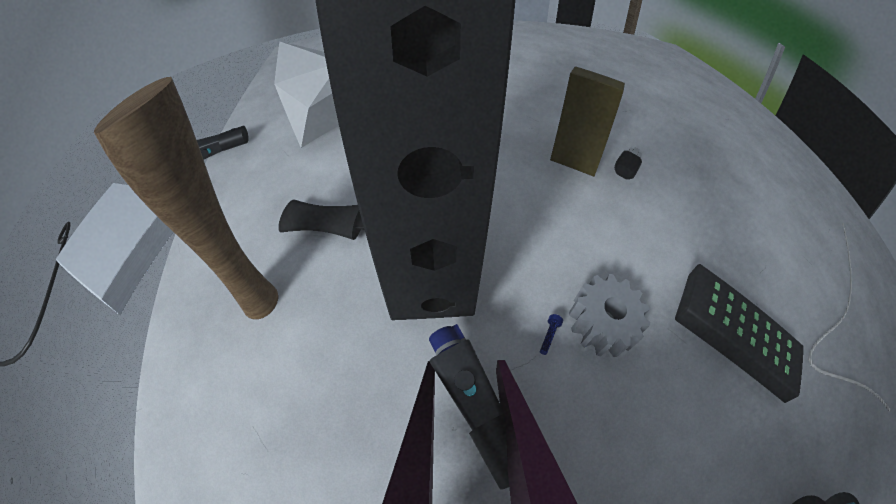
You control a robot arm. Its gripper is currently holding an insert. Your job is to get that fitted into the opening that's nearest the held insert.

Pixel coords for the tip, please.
[441, 333]
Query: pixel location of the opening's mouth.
[436, 305]
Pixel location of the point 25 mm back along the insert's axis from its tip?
[468, 384]
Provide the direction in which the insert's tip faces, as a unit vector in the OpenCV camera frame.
[-0.43, -0.71, 0.55]
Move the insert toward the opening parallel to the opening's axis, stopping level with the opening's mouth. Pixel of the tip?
[439, 309]
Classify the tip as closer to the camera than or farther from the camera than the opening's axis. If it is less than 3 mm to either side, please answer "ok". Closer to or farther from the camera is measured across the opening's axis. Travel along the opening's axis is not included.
Farther
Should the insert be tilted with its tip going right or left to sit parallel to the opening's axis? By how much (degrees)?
22 degrees right
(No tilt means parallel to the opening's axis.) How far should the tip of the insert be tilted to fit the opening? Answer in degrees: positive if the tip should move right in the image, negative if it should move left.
+22°
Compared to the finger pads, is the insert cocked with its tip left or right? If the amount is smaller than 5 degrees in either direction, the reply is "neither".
Left
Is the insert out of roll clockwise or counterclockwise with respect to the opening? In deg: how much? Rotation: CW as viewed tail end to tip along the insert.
13 degrees counterclockwise
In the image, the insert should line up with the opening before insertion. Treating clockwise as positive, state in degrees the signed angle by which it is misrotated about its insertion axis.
-13°
